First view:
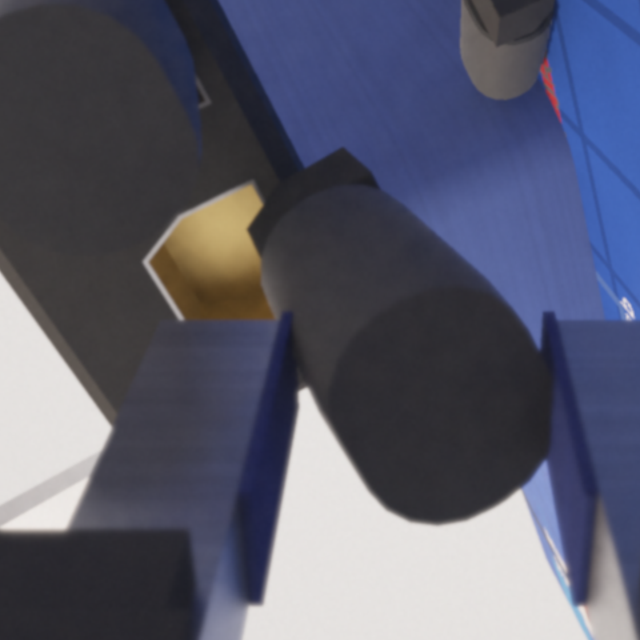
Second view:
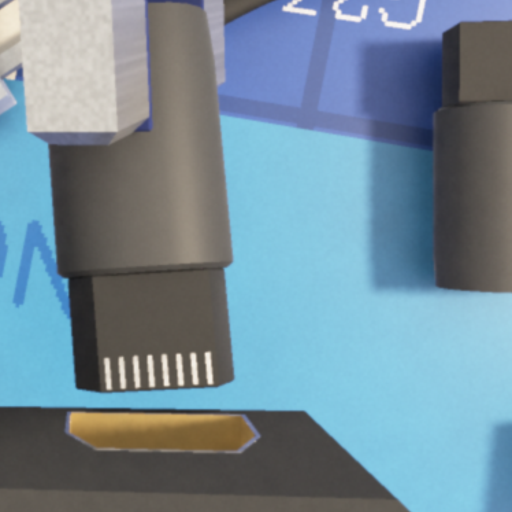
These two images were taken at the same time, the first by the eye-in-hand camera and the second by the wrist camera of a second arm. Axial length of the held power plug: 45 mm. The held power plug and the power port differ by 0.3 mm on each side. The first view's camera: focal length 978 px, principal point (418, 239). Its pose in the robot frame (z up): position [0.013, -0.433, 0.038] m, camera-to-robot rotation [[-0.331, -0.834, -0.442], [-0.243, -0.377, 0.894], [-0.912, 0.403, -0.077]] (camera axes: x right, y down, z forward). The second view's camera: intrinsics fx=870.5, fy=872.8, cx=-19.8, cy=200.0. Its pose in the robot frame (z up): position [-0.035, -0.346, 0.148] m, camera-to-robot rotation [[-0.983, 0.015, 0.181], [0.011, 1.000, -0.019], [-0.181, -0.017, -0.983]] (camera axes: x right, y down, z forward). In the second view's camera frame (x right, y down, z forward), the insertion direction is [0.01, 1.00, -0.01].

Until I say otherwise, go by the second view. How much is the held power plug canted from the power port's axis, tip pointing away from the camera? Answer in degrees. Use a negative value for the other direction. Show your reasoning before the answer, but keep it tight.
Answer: If it were straight, the held power plug would be seen about 79° from end-on
It's seen about 84° from end-on
Its rear end leans 84 - 79 = 5° away from the camera, so its tip points toward the camera
Final answer: -5
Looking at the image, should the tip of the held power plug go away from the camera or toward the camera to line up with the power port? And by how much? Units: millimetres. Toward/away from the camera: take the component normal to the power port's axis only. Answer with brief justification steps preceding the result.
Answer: The second view: tip at (153, 384), power port at (160, 430)
The first view: tip at (326, 243), power port at (232, 279)
Let g be the gap along the axis, d the offset away from the second view's camera, and s the offset to the right in the second view
s ≈ -0.7 mm
In the second view it looks 5.5 mm out along the axis: 0.97 g + 0.24 d = 5.5
In the first view it looks 11.6 mm across the axis (right is positive): 0.96 d + 0.27 s = 11.6
Solving: g = 2.6 mm, d = 12.3 mm
Final answer: 12.3 mm toward
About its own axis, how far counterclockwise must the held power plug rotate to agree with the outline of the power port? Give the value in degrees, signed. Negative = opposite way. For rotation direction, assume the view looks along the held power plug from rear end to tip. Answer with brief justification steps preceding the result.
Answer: Across its tip, its midline runs from (75, 388) to (232, 380)
Matched to the power port, that would run from (75, 388) to (233, 380)
So it's rolled about 2° counterclockwise
Final answer: -2
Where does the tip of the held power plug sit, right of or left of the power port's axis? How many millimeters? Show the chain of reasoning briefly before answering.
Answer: Tip at (153, 384), power port at (160, 430)
Gap along the axis ≈ 2.6 mm
Pushed straight in, it lands at (153, 405)
Its miss has a component of 6.1 px left
Scale that way ≈ 8.8 px/mm
Offset = 6.1 / 8.8 = 0.7 mm
Final answer: 0.7 mm left
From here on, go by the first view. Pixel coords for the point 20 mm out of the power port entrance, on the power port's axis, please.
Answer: (244, 359)
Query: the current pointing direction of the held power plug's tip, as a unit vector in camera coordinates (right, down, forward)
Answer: [-0.30, -0.29, 0.91]
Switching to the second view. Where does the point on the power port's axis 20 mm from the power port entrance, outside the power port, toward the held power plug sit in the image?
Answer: (157, 246)
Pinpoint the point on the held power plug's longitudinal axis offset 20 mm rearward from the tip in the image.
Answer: (140, 222)
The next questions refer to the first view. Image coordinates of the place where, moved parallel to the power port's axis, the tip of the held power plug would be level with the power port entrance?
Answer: (323, 235)
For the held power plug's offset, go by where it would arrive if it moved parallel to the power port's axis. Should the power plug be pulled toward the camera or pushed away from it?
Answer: pushed
